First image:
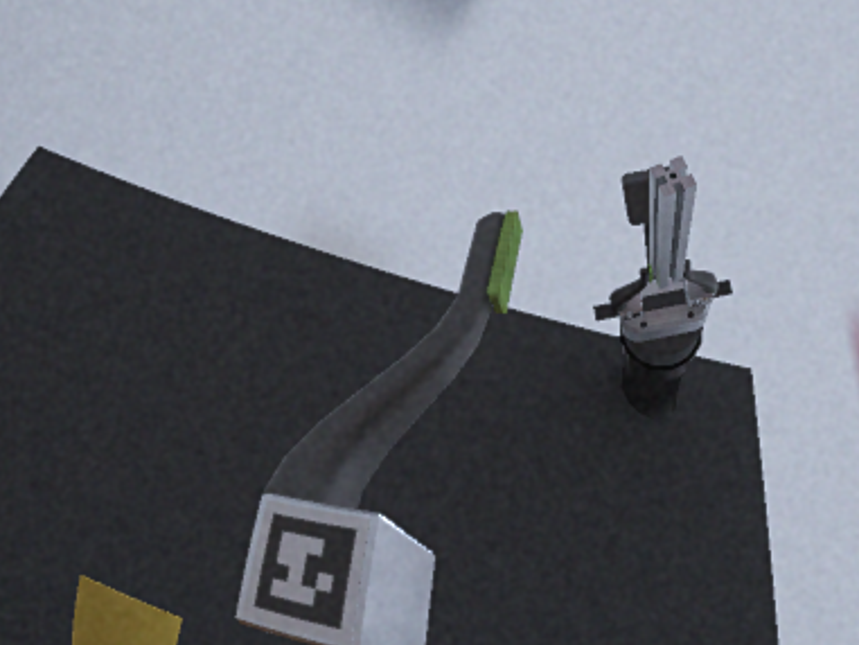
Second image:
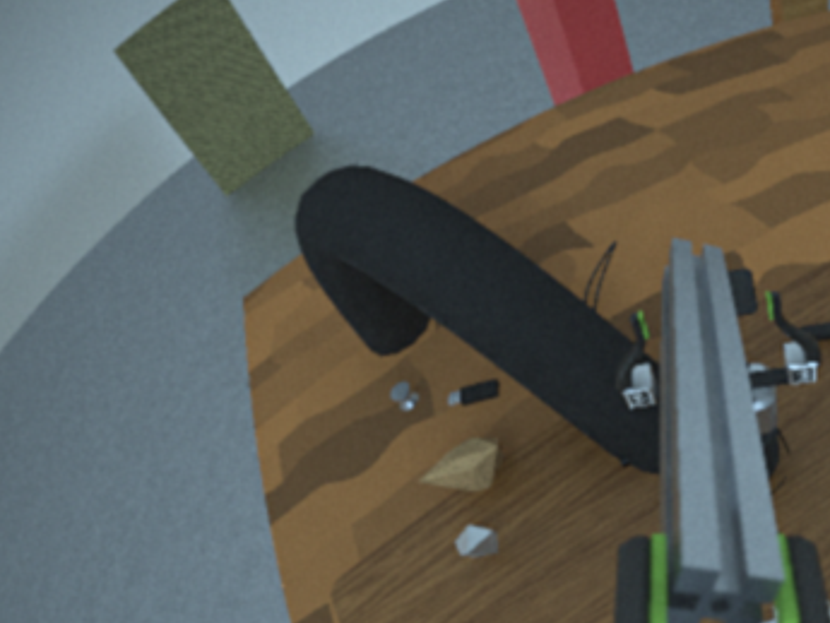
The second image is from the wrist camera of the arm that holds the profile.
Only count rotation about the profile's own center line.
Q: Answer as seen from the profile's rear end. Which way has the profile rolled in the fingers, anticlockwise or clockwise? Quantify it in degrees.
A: Clockwise, 12.5°
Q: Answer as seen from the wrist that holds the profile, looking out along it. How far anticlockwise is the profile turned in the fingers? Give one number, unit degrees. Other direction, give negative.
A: -12.5
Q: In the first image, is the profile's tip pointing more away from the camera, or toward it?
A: Toward
